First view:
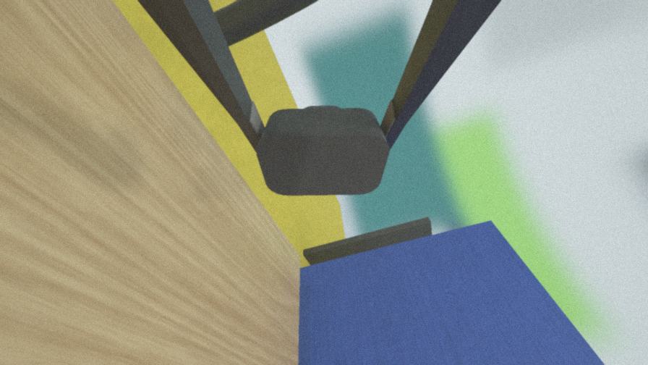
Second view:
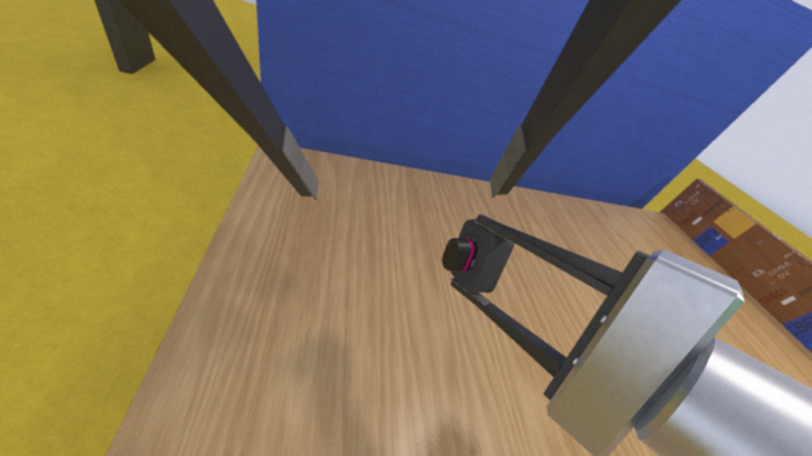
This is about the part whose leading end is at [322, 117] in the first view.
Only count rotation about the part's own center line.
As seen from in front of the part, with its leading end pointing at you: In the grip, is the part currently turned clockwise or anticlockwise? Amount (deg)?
0 degrees
